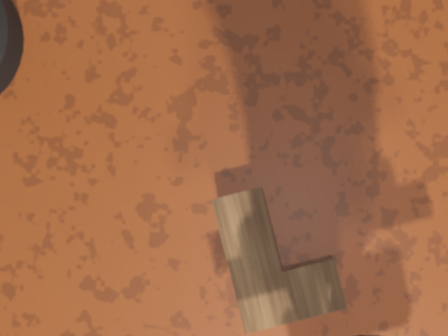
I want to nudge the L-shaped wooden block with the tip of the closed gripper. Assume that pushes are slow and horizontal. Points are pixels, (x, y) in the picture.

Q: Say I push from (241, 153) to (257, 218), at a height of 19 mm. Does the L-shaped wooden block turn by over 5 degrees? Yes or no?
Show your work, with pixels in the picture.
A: In the picture, it goes mostly down.
The center of mass is at (271, 266).
The push's line passes through the center of mass.
Pushing down, through the center of mass, slides it with almost no turn.
Answer: No
